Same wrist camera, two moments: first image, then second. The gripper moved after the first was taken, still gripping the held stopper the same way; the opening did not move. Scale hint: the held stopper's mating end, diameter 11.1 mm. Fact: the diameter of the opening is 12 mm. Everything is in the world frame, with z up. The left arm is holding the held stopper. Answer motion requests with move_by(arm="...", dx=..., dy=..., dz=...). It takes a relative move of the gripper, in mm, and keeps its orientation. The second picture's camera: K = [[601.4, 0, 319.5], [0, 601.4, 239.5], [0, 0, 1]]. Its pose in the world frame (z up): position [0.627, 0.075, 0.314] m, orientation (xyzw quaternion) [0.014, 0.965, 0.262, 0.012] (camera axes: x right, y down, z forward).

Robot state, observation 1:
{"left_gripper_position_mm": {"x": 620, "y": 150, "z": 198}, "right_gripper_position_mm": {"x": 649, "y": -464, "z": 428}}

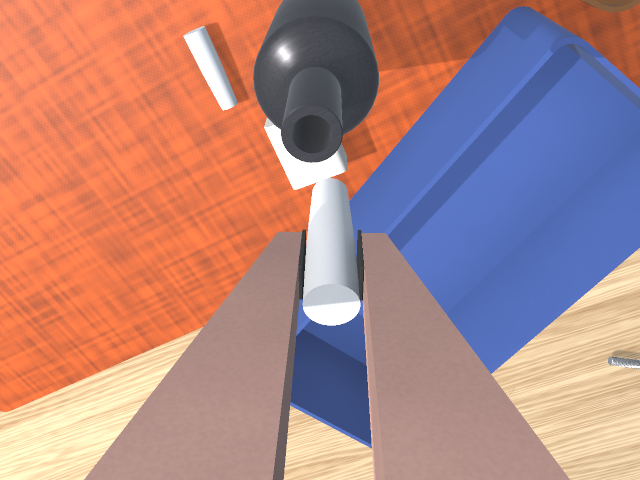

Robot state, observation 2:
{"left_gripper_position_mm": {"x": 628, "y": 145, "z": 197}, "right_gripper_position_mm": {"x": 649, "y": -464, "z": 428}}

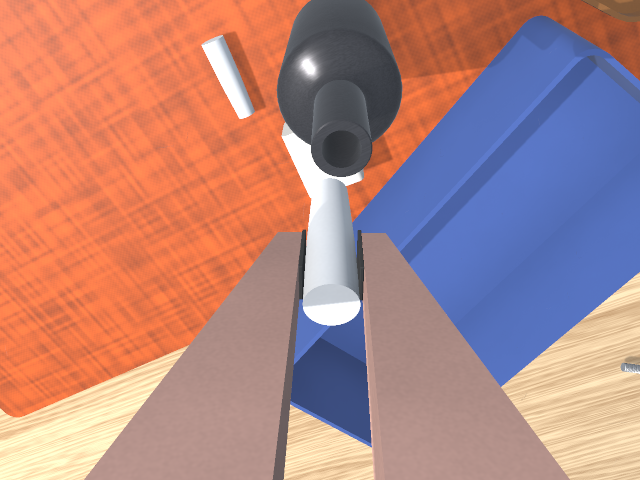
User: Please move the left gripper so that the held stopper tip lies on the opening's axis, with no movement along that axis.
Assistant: move_by(arm="left", dx=-3, dy=0, dz=0)
